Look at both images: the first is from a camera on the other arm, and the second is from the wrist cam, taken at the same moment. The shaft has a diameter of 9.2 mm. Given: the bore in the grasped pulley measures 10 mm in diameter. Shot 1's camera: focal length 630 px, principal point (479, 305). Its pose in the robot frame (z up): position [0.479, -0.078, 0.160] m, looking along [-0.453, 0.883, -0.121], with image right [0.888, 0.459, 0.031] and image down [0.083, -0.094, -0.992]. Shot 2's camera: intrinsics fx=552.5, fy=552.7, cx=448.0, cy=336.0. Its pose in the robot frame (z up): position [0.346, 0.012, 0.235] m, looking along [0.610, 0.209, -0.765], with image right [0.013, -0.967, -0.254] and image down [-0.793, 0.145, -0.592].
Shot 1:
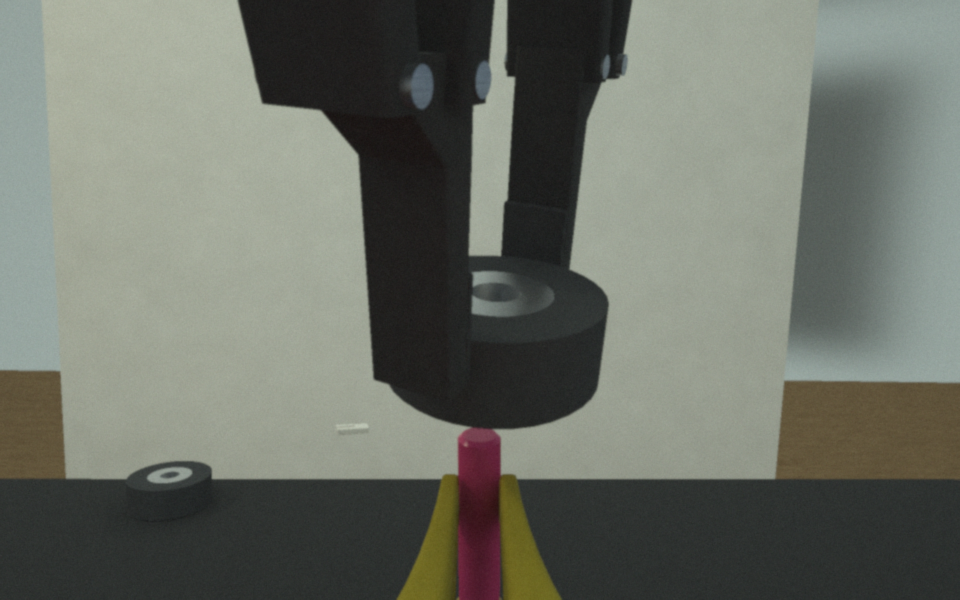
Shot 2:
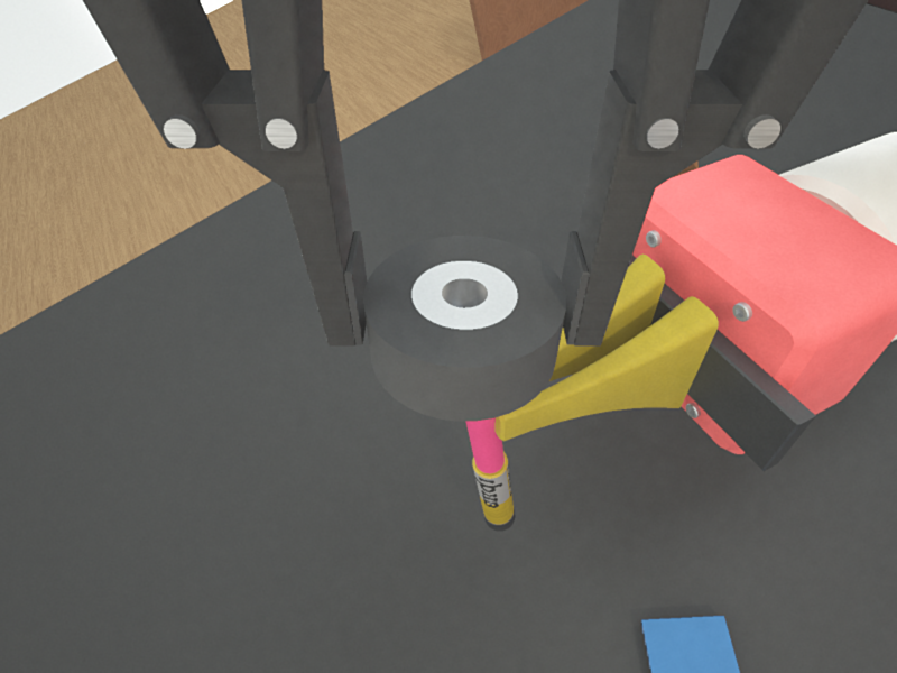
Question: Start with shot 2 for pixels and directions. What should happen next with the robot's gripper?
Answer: Tilt the grasped pulley's tail end 9 degrees to the left and 5 degrees toward the viewer, pivoting on its leading end. Shift the grasped pulley 2 mm to the right and 2 mm toward the viewer. Then push it straight on.
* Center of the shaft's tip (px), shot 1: (479, 434)
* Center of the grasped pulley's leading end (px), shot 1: (491, 370)
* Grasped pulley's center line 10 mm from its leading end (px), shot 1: (493, 326)
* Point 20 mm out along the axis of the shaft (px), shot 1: (479, 343)
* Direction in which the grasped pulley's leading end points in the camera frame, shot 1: [-0.04, 0.92, 0.40]
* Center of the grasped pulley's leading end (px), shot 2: (463, 349)
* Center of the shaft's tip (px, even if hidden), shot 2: (476, 387)
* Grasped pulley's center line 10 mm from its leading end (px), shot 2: (463, 318)
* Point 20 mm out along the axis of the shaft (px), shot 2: (468, 339)
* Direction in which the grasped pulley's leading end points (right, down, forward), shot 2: [0.00, 0.71, 0.70]
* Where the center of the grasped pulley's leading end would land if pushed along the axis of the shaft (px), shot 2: (469, 382)
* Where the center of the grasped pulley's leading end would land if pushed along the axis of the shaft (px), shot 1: (491, 432)
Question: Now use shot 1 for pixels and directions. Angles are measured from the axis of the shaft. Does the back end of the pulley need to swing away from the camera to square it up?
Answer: Yes
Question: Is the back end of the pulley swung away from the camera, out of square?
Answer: No
